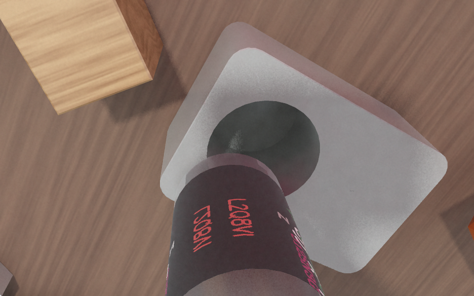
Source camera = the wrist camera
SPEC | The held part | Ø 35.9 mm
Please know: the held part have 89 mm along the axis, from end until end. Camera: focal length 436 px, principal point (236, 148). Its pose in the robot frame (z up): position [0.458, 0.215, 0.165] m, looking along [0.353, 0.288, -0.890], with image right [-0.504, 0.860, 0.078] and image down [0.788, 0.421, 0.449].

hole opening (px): (263, 154)
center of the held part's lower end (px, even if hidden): (228, 200)
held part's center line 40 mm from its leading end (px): (239, 274)
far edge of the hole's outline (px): (271, 200)
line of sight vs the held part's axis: 28°
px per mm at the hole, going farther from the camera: 2.7
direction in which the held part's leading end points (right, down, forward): [-0.09, -0.36, 0.93]
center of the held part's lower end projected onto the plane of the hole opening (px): (228, 197)
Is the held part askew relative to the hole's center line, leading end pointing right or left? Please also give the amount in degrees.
left, 1°
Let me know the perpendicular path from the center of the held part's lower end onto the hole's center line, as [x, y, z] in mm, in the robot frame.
[-19.8, 2.0, 0.0]
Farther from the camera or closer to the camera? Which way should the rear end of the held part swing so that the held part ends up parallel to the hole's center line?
farther
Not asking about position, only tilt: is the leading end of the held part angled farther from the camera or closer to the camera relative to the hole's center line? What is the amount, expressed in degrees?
farther, 6°
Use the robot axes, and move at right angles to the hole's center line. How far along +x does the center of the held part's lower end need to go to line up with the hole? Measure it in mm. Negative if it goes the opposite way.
-19.8
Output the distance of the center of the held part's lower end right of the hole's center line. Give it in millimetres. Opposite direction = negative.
-14.3
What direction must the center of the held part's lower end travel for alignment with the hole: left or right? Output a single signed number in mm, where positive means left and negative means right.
-14.3
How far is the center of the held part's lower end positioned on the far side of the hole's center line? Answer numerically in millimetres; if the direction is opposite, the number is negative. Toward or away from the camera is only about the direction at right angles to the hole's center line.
13.9
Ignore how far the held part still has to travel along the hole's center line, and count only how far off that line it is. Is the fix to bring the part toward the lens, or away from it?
Toward the lens, 13.9 mm.
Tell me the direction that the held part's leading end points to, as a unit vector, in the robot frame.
[0.09, 0.04, -0.99]
